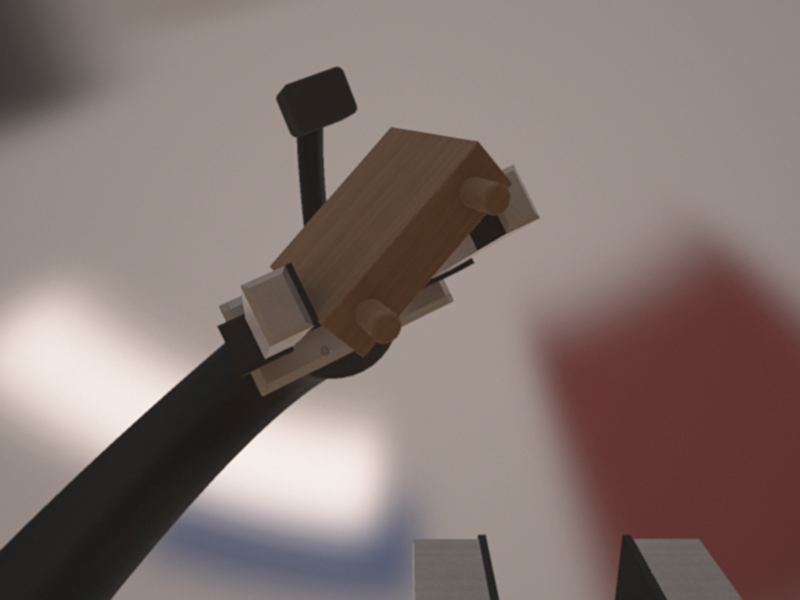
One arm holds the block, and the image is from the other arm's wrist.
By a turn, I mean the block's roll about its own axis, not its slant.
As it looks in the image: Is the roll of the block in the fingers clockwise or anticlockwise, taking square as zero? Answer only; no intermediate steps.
anticlockwise
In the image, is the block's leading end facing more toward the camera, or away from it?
toward
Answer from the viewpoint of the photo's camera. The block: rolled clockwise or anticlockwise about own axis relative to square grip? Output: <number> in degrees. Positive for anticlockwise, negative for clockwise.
26
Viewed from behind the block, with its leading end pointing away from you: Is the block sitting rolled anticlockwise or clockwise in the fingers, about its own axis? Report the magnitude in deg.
26° clockwise
